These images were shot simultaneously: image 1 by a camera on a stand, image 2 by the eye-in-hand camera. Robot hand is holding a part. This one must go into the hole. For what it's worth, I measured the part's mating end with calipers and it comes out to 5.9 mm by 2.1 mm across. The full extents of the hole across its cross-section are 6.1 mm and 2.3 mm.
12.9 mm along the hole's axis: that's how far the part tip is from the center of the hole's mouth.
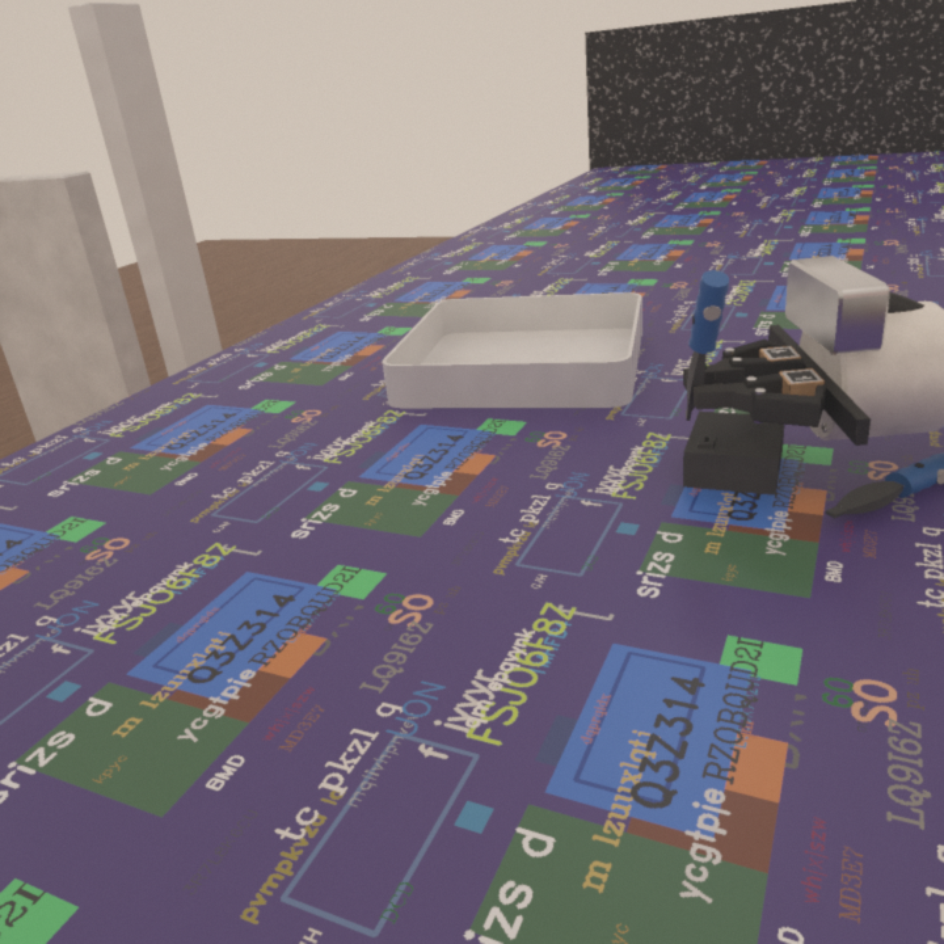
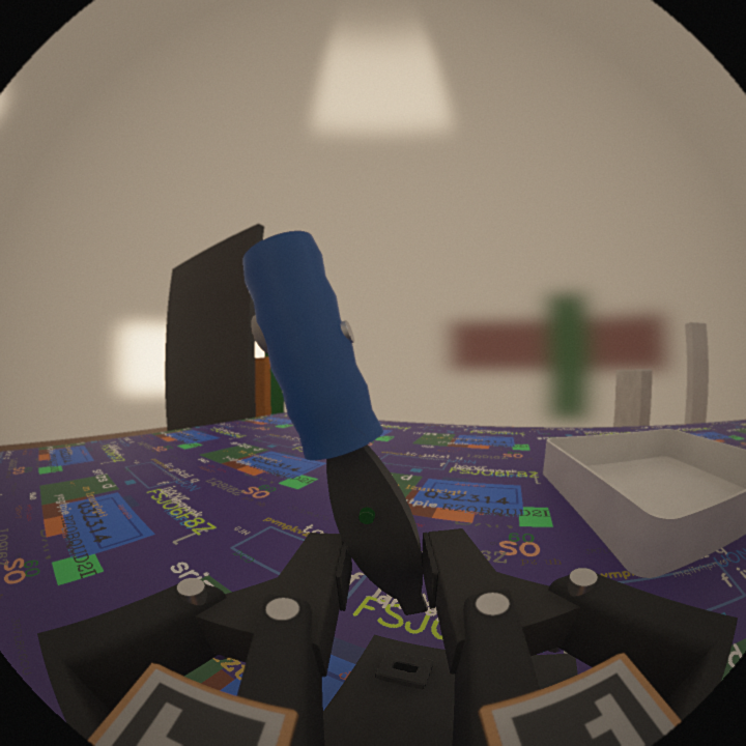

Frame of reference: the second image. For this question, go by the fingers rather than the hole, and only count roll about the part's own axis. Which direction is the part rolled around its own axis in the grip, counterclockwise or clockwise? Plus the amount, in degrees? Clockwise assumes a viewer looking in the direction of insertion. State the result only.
clockwise, 4 deg

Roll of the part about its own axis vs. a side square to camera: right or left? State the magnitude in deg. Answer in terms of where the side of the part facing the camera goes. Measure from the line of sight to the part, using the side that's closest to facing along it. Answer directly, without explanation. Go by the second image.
left, 18 deg

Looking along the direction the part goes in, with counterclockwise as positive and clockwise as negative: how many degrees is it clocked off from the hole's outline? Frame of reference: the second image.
16°

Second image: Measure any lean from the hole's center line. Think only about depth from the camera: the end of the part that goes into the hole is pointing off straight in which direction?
Away from the camera

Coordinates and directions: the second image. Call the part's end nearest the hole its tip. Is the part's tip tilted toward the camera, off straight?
No.

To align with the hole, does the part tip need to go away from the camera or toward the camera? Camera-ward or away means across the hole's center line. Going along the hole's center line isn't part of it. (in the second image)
toward

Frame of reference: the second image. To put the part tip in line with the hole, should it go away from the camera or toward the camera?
toward

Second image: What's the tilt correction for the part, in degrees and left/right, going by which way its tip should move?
18° left

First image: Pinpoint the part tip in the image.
[687, 417]

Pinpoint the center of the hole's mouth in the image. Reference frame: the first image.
[706, 439]

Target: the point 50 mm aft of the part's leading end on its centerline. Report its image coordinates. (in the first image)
[702, 342]

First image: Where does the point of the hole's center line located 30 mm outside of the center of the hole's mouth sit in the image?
[708, 387]

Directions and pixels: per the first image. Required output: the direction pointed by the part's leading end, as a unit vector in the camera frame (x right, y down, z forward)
[0.04, 0.70, 0.71]

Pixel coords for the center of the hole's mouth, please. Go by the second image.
[405, 667]

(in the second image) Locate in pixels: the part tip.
[416, 610]

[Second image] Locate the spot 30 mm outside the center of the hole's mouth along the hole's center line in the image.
[414, 591]

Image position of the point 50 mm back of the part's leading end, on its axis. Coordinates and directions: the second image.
[341, 437]

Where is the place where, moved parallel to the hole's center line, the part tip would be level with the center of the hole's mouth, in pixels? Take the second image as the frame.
[412, 638]

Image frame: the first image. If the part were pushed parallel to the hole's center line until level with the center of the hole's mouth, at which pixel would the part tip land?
[687, 438]
